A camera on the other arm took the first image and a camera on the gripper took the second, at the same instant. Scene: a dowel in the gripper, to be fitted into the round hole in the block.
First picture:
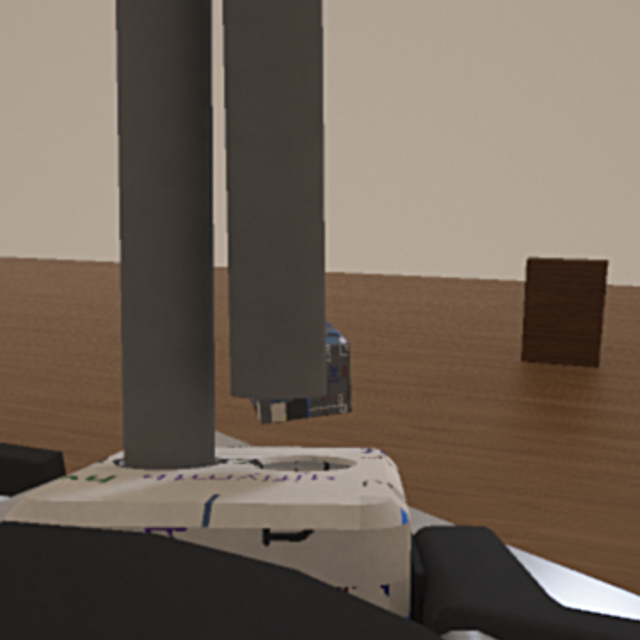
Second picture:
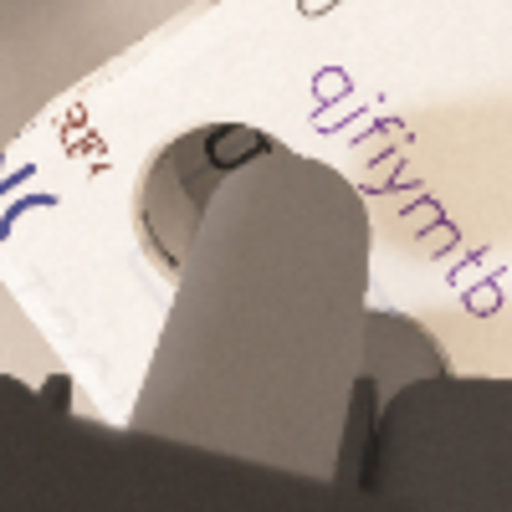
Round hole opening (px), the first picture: [302, 462]
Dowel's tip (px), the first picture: [278, 394]
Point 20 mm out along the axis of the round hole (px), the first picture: [302, 293]
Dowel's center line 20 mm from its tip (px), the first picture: [275, 214]
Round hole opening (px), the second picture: [226, 209]
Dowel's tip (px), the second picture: [286, 235]
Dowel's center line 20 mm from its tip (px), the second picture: [267, 323]
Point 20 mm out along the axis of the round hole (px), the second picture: [192, 288]
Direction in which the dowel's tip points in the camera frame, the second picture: [-0.03, -0.17, 0.99]
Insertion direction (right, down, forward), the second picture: [-0.01, -0.17, 0.99]
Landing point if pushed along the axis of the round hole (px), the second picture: [295, 205]
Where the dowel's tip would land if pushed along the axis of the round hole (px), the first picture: [278, 467]
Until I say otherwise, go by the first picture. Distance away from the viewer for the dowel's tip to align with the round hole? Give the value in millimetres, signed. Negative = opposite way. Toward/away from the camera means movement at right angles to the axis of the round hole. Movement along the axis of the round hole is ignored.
3.8
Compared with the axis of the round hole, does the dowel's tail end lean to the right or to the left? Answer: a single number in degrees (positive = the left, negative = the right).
1
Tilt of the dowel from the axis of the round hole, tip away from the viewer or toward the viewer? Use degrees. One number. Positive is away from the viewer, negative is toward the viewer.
1
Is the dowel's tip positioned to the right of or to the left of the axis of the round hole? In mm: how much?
2.8 mm left
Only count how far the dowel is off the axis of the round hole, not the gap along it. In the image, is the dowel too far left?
Yes
